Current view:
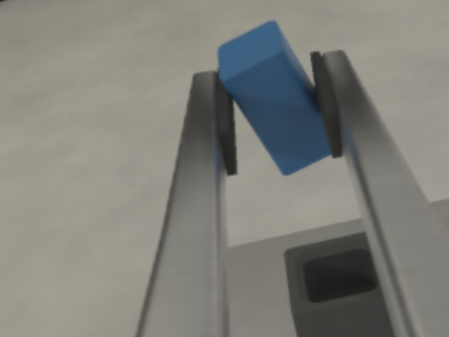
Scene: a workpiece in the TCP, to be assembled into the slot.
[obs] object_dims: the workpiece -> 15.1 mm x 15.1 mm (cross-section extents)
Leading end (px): [307, 145]
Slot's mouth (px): [338, 269]
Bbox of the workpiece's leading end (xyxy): [275, 112, 342, 179]
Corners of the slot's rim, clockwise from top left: [300, 255], [367, 240], [379, 284], [307, 300]
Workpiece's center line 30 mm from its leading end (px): [248, 49]
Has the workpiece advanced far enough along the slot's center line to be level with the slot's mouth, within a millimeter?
No
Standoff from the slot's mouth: 37.6 mm
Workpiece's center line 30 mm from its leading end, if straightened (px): [283, 28]
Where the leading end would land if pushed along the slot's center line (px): [334, 276]
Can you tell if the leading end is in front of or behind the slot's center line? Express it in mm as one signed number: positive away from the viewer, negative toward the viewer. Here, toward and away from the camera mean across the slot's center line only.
-2.4
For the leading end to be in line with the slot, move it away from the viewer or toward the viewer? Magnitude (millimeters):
Away, 2.4 mm
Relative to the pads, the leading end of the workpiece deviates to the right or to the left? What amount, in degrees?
Right, 19°
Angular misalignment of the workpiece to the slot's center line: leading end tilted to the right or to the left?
Right
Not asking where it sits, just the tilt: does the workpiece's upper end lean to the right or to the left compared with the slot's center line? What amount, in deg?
Left, 16°
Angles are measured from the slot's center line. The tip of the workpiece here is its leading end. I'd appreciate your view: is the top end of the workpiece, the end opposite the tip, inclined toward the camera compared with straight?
Yes
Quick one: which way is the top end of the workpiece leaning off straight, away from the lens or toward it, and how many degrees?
Toward the lens, 9°
